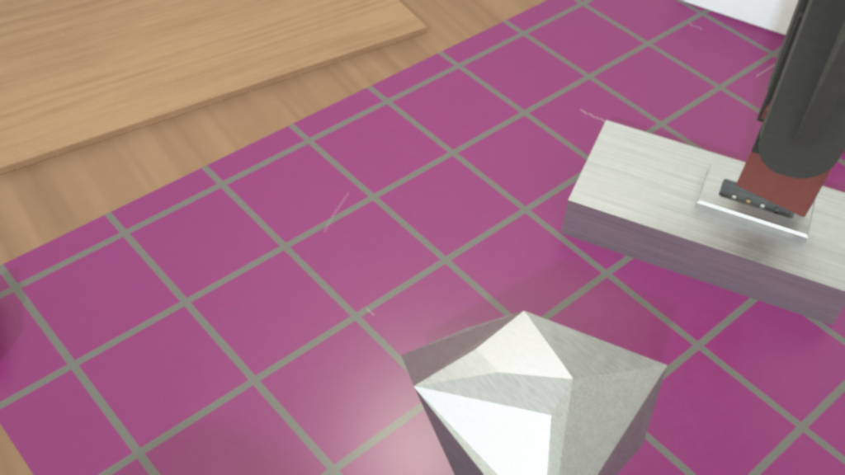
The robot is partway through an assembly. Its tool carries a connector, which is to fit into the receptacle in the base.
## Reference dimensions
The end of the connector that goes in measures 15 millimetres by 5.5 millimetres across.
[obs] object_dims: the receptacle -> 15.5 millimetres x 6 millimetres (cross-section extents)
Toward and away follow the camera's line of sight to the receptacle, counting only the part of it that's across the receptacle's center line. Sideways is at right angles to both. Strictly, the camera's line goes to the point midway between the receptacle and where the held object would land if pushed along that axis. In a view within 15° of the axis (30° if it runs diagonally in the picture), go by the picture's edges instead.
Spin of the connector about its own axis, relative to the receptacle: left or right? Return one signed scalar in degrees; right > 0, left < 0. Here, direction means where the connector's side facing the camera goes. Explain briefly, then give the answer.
Across its lower end, its midline runs from [739, 179] to [808, 211]
Matched to the receptacle, that would run from [737, 183] to [809, 207]
So it's rolled about 12° left
Answer: -12
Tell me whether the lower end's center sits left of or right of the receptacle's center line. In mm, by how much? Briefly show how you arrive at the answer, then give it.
Lower end at [773, 195], receptacle at [757, 198]
Gap along the axis ≈ 2.0 mm
Pushed straight in, it lands at [770, 201]
Its miss has a component of 13.1 px right
Scale that way ≈ 5.04 px/mm
Offset = 13.1 / 5.04 = 2.6 mm
Answer: 2.6 mm right
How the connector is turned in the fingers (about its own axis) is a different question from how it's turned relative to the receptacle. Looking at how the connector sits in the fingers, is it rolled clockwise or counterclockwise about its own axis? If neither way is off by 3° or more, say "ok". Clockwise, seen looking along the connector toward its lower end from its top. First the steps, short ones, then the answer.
Across its lower end, its midline runs from [739, 179] to [808, 211]
Square in the fingers, that would run from [737, 184] to [810, 205]
So it's rolled about 16° clockwise
Answer: Clockwise
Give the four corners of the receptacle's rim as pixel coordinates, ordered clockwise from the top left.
[723, 178], [797, 200], [793, 219], [718, 195]
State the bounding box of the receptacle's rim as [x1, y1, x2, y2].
[718, 178, 797, 219]
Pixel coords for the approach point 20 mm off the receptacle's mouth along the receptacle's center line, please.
[789, 124]
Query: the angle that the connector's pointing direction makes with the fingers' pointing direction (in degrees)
4
